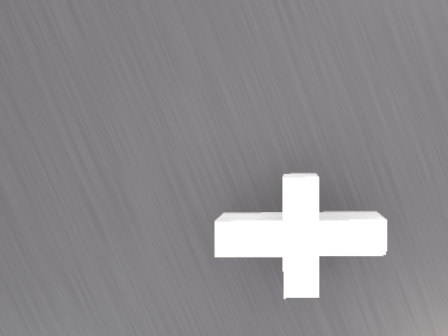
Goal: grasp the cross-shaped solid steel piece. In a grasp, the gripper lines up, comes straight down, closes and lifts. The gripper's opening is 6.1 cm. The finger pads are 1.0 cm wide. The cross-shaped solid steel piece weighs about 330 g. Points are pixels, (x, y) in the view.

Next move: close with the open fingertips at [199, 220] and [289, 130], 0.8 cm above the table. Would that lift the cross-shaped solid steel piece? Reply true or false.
false
